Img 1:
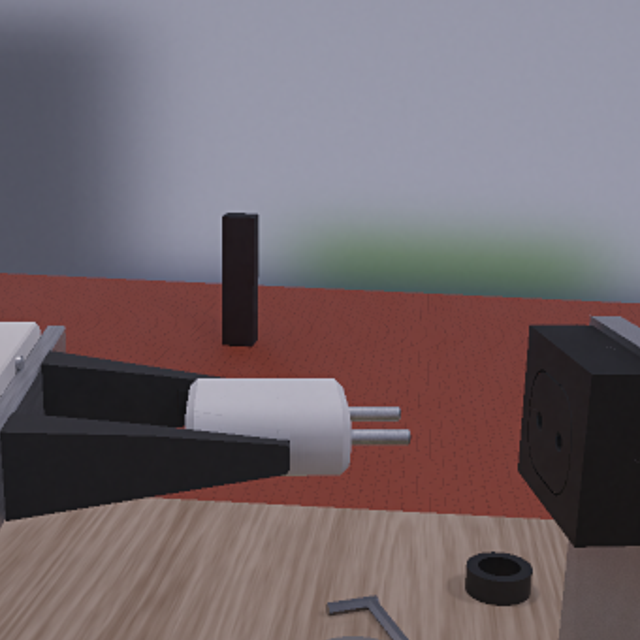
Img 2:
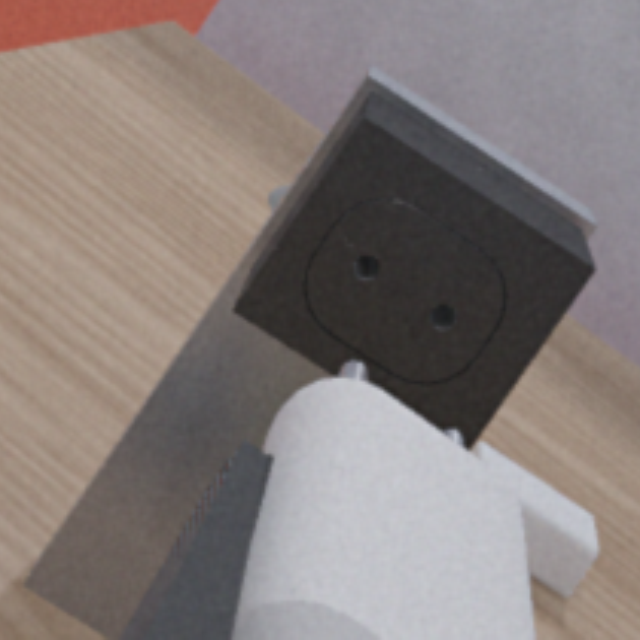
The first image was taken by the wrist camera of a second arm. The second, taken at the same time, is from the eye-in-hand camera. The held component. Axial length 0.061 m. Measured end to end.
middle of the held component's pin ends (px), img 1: (404, 425)
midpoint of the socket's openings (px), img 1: (548, 431)
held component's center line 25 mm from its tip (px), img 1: (318, 425)
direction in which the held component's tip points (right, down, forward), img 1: [0.99, 0.00, 0.13]
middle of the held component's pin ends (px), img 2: (401, 406)
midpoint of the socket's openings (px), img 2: (405, 292)
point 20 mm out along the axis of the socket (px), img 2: (400, 342)
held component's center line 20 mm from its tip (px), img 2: (394, 490)
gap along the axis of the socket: 43.2 mm
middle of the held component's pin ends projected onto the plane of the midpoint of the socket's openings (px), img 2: (410, 283)
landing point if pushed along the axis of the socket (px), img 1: (549, 424)
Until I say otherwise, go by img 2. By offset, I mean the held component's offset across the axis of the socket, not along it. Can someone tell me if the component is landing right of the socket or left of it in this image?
It's landing right of it.
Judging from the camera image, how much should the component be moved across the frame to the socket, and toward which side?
1.0 mm toward the left
